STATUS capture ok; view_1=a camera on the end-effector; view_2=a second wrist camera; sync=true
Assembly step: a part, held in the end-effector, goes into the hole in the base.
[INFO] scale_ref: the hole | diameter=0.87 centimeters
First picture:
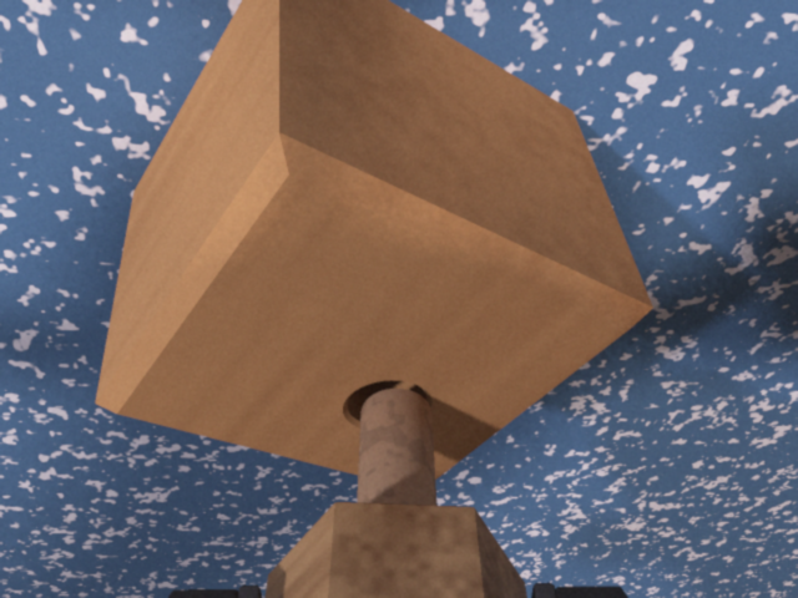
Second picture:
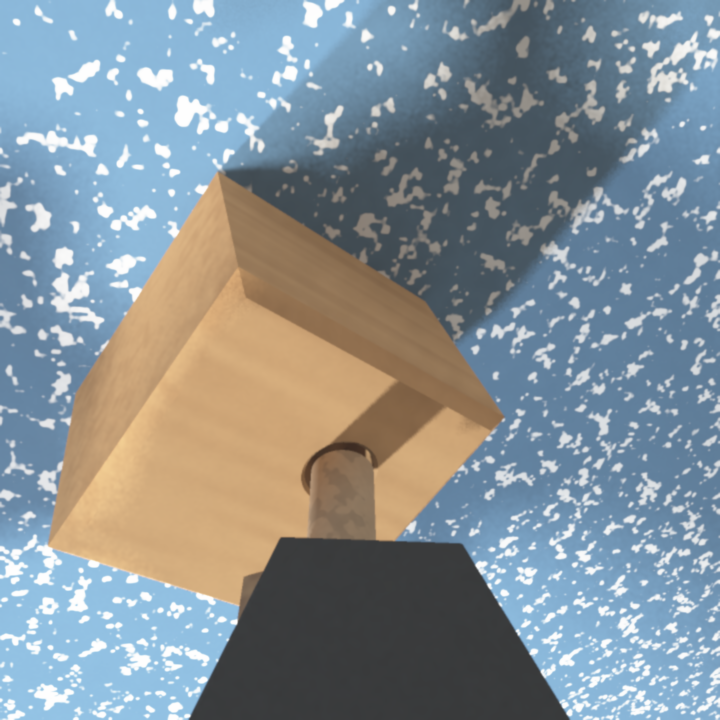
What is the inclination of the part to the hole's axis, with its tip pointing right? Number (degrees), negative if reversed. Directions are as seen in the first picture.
4

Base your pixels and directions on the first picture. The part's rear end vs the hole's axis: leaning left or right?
Left

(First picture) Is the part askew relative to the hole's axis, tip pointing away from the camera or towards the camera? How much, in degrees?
13° away

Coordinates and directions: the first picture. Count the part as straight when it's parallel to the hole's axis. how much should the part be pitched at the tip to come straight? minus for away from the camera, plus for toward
+13°

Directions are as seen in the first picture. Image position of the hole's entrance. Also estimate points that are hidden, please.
x=387, y=407

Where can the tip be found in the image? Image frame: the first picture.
x=396, y=414

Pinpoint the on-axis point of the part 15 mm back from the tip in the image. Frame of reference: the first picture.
x=397, y=529

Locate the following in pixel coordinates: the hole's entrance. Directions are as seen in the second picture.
x=340, y=473

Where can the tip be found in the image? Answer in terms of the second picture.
x=342, y=473

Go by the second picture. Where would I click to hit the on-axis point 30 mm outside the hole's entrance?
x=409, y=690

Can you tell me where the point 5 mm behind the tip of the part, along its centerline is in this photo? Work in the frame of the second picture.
x=342, y=504

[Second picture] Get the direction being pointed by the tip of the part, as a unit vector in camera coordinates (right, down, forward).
[-0.01, -0.58, 0.81]

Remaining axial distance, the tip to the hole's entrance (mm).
1.0 mm

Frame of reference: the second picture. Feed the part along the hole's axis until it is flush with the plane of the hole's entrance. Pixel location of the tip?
x=340, y=467

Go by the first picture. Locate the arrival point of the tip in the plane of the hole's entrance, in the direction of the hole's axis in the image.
x=395, y=406

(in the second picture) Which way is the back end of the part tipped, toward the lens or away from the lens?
Away from the lens

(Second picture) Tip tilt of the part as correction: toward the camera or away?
As correction, the tip should be tilted 2° away from the camera.
